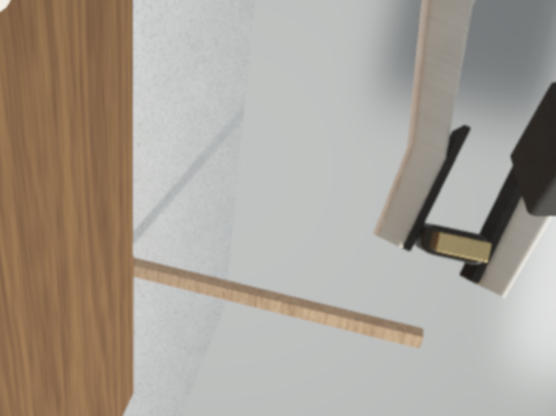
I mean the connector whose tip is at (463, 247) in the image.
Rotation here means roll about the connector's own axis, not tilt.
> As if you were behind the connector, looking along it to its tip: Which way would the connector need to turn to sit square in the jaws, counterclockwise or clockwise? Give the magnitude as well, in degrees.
14° counterclockwise
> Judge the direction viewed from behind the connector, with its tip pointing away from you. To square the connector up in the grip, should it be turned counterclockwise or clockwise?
counterclockwise
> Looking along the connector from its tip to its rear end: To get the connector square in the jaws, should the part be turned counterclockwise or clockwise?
clockwise
